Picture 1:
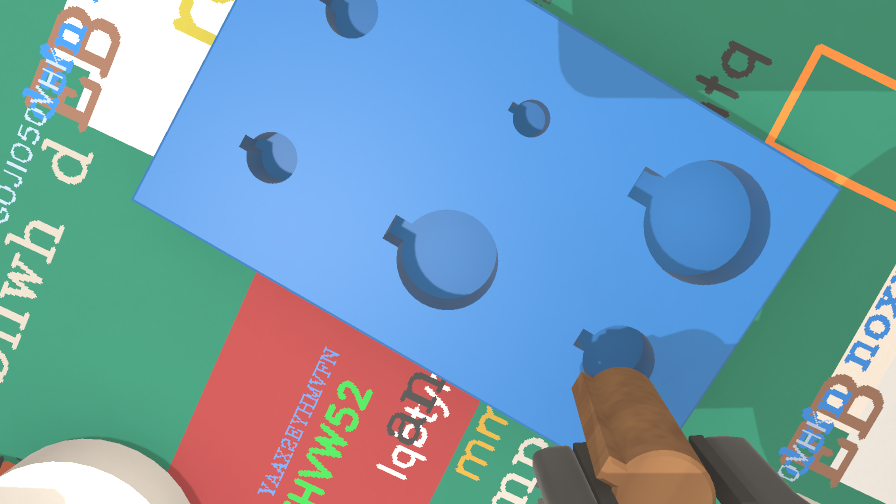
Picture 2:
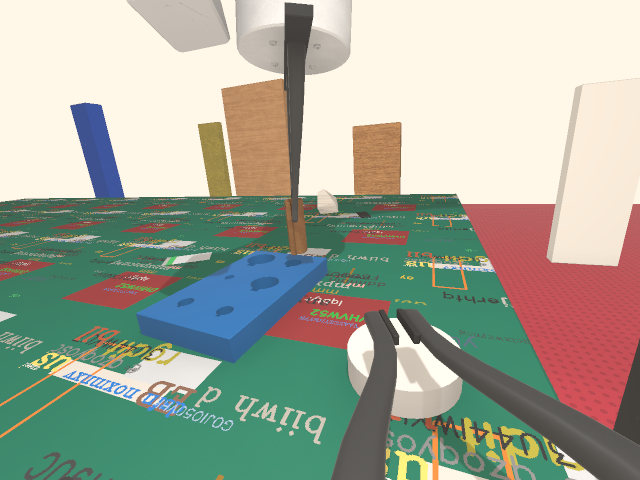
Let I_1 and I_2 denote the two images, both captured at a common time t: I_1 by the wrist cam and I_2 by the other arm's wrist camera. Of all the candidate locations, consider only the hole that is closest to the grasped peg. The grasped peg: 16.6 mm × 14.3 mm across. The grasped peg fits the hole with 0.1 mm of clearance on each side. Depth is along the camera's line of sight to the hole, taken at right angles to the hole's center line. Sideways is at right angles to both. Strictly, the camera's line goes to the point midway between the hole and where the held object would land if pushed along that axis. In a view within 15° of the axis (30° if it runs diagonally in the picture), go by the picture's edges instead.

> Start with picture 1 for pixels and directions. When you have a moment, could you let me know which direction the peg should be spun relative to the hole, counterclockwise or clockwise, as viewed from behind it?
Clockwise

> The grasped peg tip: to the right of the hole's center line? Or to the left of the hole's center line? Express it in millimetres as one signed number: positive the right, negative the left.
-4

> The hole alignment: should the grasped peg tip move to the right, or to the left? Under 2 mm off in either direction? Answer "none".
Right

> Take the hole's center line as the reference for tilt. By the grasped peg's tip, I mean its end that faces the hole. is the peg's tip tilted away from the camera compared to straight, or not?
yes

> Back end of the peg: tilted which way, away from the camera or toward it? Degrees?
Toward the camera, 2°

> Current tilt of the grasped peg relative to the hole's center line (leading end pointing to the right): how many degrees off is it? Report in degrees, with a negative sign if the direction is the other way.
+2

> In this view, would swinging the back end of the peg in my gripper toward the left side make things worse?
Yes

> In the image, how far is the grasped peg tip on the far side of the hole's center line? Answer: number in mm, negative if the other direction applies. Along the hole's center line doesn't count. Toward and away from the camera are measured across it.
+4

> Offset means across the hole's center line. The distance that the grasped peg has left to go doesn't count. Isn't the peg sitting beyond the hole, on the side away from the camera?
Yes
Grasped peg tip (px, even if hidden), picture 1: (619, 402)
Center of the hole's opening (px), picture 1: (618, 360)
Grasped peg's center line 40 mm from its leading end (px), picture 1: (660, 494)
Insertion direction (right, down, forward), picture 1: [0.03, -0.15, 0.99]
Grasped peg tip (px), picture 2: (298, 251)
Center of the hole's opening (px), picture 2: (293, 262)
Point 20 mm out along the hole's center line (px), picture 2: (291, 239)
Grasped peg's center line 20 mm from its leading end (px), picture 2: (296, 227)
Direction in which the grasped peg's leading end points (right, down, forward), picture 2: [0.07, 0.94, 0.32]
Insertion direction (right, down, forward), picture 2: [0.06, 0.96, 0.29]
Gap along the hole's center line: 10 mm
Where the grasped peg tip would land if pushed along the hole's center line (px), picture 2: (299, 262)
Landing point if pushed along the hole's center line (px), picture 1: (610, 386)

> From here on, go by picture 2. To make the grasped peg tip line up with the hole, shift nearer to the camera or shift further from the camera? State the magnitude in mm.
Further, 2 mm

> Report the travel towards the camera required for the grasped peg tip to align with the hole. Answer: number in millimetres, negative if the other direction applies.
-2

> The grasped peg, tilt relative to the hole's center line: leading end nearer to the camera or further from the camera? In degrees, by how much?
Further, 2°

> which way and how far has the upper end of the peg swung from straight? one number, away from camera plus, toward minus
-2°
